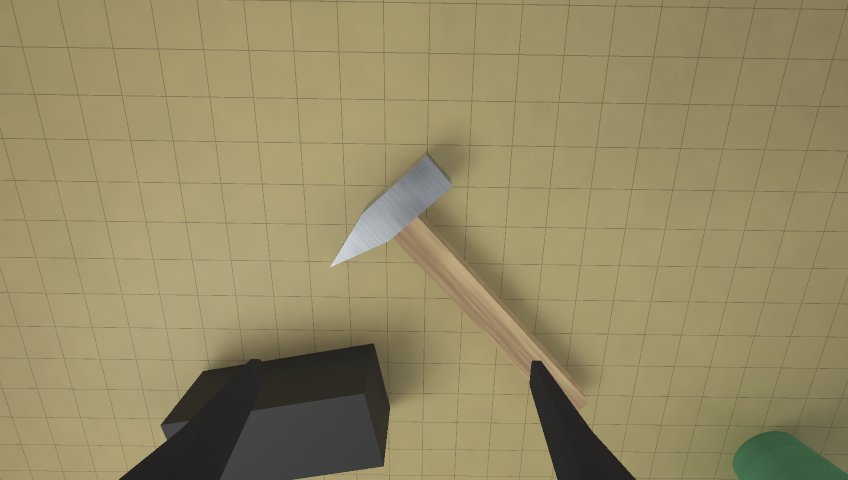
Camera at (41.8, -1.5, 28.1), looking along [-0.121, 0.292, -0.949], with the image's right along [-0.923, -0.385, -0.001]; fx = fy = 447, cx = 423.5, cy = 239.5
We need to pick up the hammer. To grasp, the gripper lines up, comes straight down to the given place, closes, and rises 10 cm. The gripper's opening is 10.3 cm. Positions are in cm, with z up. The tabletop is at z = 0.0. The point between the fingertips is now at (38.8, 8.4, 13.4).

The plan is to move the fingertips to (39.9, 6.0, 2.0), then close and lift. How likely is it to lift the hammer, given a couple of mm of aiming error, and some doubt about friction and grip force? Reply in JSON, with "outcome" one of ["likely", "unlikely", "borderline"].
{"outcome": "likely"}
